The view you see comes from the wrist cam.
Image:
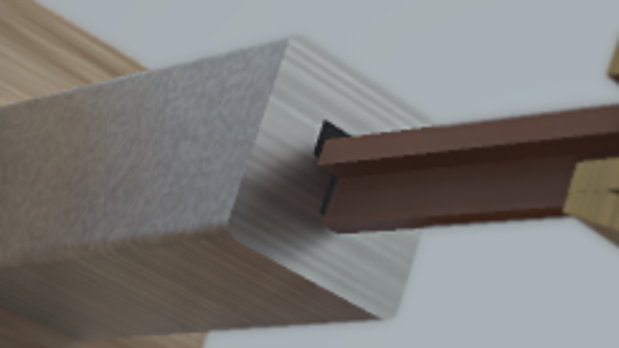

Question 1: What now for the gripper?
Shift the gripped T-shaped piece 1 mm up in the image and 1 mm farther from the camera. Then push it straight in.
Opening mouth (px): (344, 179)
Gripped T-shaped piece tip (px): (342, 193)
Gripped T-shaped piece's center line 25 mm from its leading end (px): (519, 177)
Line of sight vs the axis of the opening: 39°
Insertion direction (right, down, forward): [-0.71, 0.03, 0.70]
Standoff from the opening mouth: 0 mm
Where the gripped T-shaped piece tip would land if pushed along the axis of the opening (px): (340, 193)
